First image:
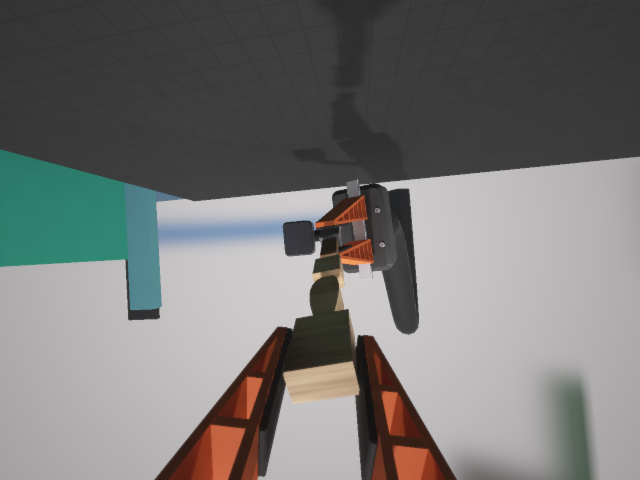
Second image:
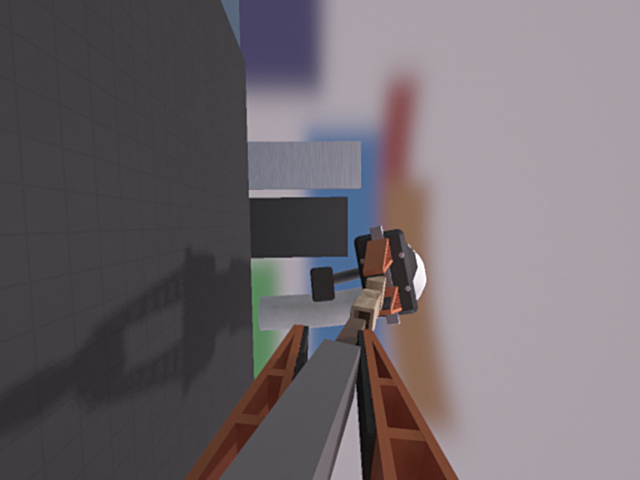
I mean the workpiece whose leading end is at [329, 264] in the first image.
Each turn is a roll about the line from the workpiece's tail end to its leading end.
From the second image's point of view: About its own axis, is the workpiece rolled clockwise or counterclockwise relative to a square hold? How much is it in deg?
clockwise, 17.7°
